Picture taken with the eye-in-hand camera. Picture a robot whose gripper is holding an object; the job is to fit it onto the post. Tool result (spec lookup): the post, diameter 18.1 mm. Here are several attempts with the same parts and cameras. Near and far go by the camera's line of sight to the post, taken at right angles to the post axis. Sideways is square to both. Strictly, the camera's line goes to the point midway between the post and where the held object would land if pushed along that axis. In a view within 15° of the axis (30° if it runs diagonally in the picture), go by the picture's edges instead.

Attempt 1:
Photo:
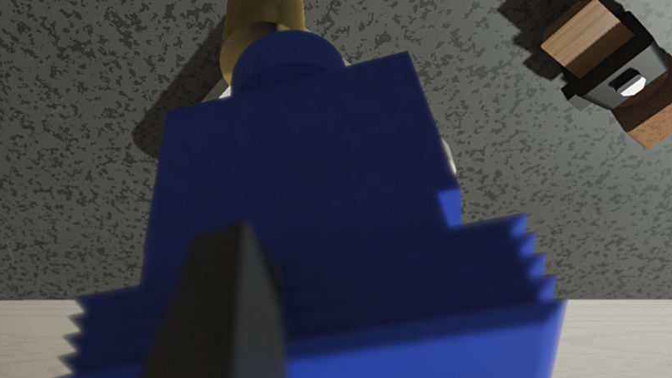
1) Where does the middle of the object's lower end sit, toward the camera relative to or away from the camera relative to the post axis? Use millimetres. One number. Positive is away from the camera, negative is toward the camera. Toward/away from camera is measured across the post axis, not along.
-2.2
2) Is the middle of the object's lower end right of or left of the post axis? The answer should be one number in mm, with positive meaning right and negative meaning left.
+5.1
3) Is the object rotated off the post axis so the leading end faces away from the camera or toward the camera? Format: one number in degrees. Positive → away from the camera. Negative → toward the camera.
0
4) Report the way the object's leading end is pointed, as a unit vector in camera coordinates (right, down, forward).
[0.00, -0.74, 0.68]

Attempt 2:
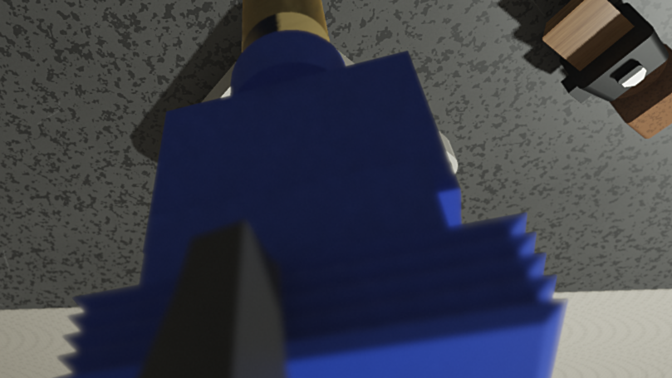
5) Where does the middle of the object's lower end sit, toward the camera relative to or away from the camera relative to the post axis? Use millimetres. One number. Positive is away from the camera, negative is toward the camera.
0.0
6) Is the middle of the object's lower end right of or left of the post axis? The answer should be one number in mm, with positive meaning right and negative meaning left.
0.0
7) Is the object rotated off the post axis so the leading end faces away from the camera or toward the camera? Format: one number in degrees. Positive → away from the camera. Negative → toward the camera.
0
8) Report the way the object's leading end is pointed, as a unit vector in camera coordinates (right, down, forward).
[0.00, -0.74, 0.68]

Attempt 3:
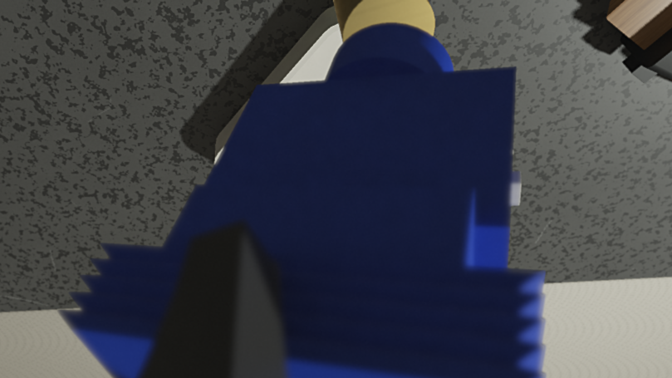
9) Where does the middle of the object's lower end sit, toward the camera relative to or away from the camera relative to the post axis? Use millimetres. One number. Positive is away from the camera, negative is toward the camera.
0.0
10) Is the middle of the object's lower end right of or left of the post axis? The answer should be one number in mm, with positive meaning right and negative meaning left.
-2.3
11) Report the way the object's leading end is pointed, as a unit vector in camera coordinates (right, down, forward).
[0.31, -0.73, 0.60]

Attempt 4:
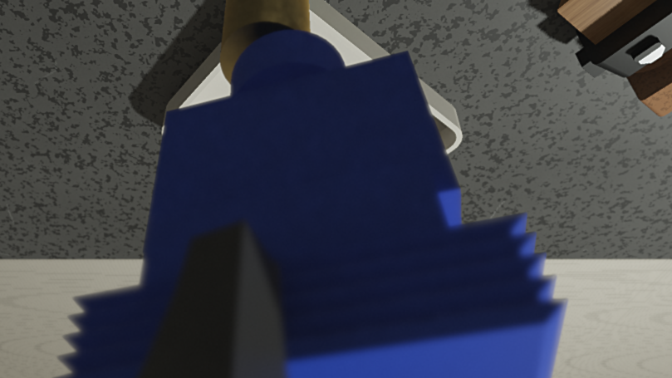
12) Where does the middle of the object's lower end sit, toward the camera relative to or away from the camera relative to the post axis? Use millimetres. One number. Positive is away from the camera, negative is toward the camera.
+0.4
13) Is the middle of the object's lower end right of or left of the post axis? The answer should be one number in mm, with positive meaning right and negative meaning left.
+4.5
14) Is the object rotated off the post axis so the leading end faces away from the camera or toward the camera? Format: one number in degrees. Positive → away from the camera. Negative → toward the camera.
+7
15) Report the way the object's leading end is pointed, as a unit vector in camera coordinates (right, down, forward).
[0.00, -0.74, 0.68]

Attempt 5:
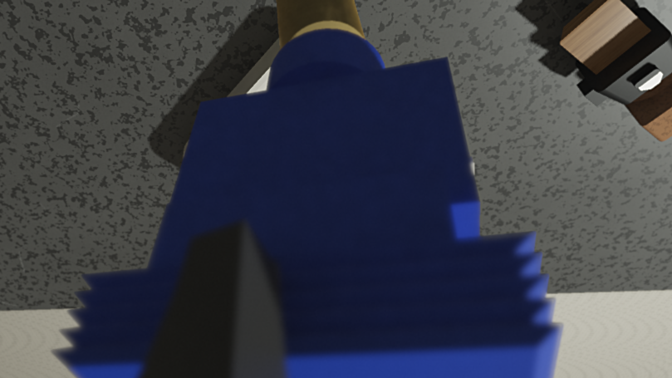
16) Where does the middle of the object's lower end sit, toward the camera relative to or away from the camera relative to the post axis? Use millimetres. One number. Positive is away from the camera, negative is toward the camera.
-3.0
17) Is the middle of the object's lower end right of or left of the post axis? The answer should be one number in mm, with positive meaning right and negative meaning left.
-0.4
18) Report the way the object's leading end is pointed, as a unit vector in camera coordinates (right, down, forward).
[0.12, -0.74, 0.67]

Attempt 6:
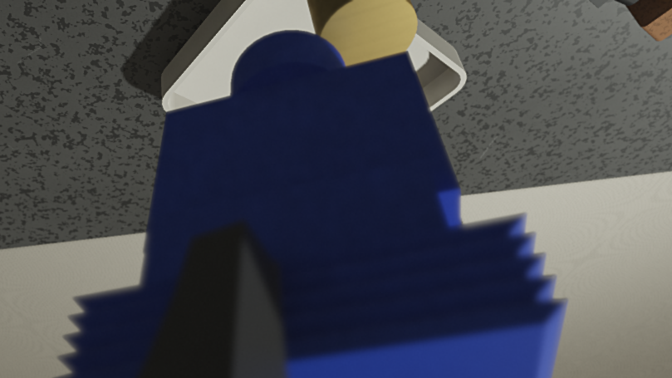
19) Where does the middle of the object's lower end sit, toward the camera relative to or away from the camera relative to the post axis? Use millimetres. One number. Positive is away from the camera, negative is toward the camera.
+2.1
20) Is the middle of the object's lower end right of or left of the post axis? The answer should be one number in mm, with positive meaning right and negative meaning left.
-16.2
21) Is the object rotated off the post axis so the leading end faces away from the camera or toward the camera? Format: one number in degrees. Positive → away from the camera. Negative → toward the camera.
+13
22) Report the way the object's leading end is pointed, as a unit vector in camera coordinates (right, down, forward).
[0.00, -0.74, 0.68]

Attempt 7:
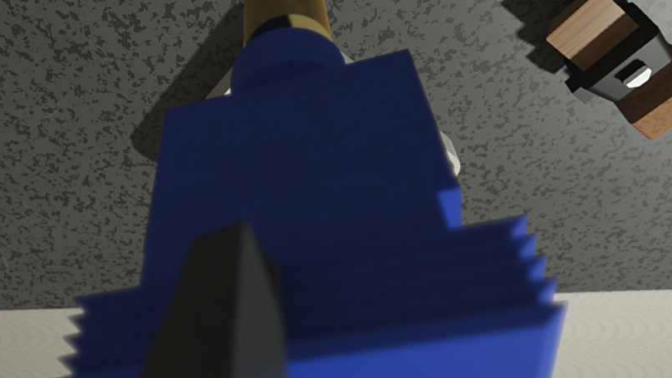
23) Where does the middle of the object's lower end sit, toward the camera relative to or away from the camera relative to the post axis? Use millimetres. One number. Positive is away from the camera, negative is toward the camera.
0.0
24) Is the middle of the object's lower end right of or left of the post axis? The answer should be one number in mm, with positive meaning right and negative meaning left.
-0.4
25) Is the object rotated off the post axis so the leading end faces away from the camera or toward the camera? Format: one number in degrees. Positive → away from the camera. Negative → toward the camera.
0
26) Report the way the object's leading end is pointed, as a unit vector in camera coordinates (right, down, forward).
[0.00, -0.74, 0.67]
